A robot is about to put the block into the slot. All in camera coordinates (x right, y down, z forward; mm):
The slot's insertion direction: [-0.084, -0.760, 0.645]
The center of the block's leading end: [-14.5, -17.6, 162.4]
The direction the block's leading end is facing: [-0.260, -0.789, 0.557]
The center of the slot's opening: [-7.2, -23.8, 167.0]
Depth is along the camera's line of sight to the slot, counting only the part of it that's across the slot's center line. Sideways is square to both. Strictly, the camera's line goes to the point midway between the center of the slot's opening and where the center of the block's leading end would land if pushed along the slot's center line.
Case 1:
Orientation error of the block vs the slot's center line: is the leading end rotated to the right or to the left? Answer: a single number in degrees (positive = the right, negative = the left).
-10
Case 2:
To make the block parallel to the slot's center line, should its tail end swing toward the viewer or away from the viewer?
Toward
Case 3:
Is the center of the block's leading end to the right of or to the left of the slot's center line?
Left
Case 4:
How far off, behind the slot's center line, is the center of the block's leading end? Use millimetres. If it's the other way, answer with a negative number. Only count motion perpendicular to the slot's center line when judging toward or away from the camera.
0.6
